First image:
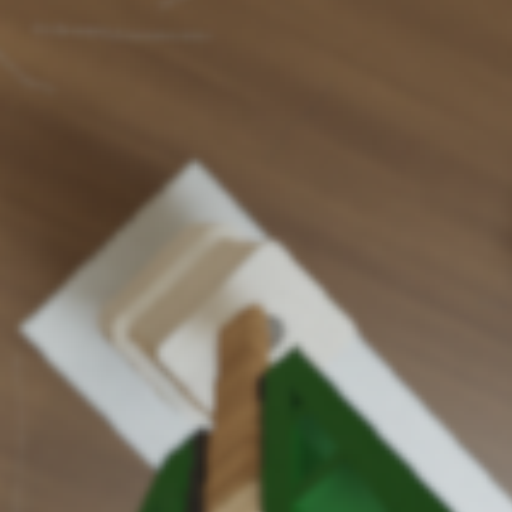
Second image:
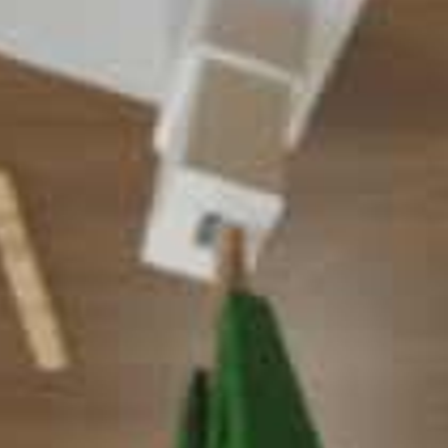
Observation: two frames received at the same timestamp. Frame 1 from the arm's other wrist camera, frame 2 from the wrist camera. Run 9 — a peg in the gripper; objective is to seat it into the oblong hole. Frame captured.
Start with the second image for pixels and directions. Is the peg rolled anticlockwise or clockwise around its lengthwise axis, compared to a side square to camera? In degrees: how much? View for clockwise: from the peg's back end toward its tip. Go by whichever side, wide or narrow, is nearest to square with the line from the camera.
Unclear from this view: probably between 40 degrees clockwise and 11 degrees clockwise. I'd look again from closer, or from another side.
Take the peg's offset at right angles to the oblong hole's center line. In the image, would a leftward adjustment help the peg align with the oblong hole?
Yes
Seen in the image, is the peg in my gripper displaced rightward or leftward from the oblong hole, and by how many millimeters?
Rightward, 3.2 mm
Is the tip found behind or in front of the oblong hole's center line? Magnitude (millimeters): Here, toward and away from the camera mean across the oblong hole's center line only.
behind, 0.6 mm
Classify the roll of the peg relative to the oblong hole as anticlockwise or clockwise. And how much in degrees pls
clockwise, 1 degree
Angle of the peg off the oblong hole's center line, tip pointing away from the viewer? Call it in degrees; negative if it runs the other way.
16
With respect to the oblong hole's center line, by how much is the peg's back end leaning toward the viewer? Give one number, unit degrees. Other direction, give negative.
16
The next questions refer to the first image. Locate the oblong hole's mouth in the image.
x=258, y=342
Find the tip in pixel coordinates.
x=242, y=325
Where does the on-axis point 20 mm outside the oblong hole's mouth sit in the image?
x=297, y=358
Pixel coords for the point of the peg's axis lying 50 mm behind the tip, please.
x=240, y=474
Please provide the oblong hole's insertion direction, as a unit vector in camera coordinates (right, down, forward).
[-0.22, 0.05, 0.98]
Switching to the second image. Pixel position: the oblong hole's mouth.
x=210, y=230
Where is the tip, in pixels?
x=229, y=241
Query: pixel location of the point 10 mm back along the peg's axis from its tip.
x=229, y=271
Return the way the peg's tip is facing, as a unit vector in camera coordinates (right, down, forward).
[0.00, -0.50, 0.86]
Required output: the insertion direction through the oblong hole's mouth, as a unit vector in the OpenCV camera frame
[0.10, -0.72, 0.69]
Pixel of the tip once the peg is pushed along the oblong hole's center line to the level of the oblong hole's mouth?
x=230, y=236
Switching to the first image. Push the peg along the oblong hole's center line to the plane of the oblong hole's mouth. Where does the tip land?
x=240, y=324
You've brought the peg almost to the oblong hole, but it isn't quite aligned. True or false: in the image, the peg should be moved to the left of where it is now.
False
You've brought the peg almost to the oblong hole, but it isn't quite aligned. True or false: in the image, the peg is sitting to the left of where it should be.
True
